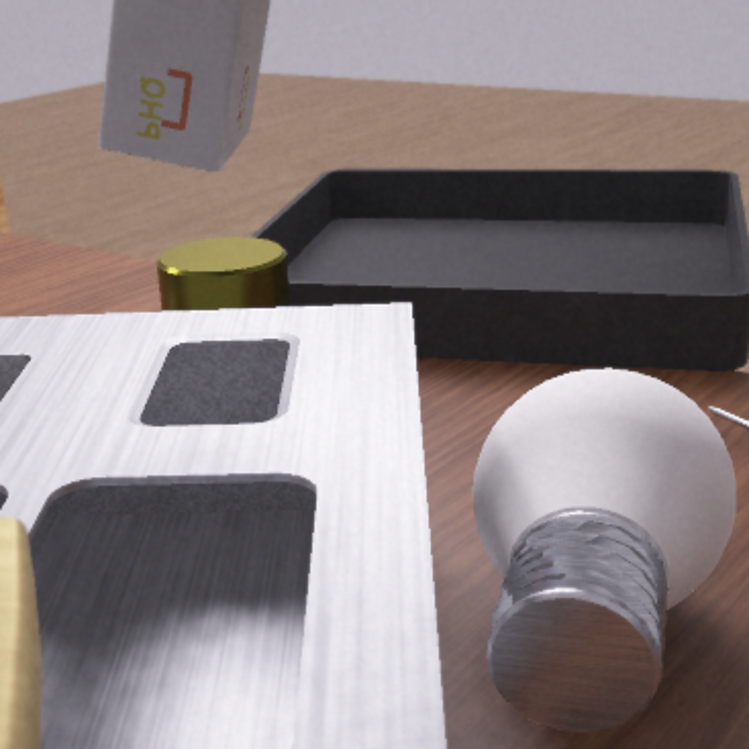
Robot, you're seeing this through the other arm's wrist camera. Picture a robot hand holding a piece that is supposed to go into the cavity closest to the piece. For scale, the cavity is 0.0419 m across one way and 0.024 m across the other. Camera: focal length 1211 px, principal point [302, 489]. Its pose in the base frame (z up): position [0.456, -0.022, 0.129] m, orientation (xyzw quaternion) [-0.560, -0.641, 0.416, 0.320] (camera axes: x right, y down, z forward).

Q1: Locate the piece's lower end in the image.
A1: [179, 138]
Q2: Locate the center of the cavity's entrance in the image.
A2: [219, 375]
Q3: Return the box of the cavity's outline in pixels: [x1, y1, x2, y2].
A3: [134, 334, 291, 422]
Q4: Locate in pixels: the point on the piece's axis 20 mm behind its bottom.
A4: [196, 11]
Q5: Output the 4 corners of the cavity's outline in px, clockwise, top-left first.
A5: [172, 338], [291, 334], [275, 418], [134, 422]
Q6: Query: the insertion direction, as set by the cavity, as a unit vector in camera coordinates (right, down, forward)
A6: [0.06, 0.89, 0.45]
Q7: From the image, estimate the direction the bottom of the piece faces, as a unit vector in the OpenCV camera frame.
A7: [-0.18, 0.87, 0.45]
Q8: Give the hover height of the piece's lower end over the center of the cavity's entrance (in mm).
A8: 43.6 mm
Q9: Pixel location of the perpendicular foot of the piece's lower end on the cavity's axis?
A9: [196, 133]
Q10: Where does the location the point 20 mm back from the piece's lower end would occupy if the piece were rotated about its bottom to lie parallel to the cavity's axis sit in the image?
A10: [166, 9]
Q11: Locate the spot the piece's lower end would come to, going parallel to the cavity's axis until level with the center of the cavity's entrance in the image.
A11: [203, 382]
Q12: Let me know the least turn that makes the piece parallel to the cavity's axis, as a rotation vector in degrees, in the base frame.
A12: [13, 2, 0]
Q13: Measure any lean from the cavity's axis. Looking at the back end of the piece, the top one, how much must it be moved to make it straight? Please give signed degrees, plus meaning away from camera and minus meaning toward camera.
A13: +2°
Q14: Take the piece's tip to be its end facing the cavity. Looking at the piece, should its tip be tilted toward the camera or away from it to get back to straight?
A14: toward
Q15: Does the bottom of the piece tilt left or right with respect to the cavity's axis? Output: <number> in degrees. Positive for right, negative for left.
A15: -13
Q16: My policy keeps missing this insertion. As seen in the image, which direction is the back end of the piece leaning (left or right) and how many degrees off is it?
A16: Right, 13 degrees
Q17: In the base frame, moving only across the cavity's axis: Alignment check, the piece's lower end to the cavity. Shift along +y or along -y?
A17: +y
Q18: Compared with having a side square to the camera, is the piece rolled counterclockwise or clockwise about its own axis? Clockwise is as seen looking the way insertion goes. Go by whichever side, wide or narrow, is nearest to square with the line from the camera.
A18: clockwise
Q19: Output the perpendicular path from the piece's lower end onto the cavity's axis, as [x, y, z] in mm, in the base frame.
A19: [-3.8, 2.0, 0.0]
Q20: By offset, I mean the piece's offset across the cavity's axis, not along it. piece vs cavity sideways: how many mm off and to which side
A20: 2.9 mm, left
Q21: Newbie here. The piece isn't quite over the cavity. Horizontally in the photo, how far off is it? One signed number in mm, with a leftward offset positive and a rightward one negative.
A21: +2.9 mm
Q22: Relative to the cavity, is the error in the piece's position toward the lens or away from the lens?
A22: Toward the lens
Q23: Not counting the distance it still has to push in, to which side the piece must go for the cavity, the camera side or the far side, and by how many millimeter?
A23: To the far side, 3.1 mm.
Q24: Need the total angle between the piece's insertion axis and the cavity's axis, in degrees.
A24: 14°
